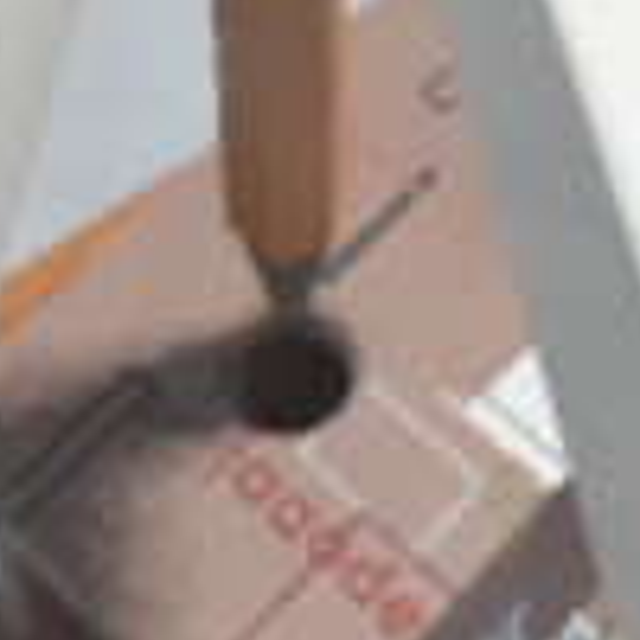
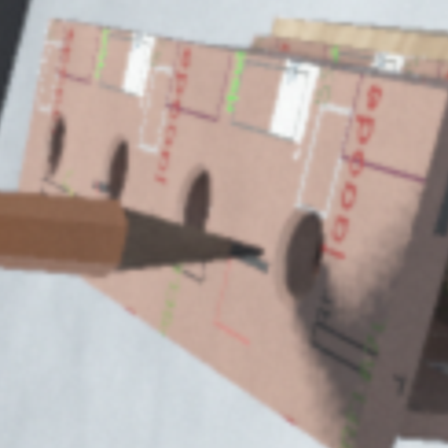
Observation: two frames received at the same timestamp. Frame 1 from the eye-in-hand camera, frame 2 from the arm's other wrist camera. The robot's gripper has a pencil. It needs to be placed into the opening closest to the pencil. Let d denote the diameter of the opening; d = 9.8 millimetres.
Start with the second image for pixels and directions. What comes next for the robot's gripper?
It's lined up and straight, so guide it straight in.
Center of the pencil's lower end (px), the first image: (290, 336)
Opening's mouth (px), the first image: (287, 366)
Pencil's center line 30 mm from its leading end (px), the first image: (282, 93)
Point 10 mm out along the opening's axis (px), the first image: (285, 292)
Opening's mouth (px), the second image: (298, 255)
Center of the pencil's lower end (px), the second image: (263, 252)
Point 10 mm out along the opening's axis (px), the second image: (206, 247)
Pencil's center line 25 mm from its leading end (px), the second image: (37, 232)
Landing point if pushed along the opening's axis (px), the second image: (296, 254)
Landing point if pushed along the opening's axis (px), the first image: (291, 362)

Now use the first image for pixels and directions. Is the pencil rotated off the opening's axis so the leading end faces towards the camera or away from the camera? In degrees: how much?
0 degrees
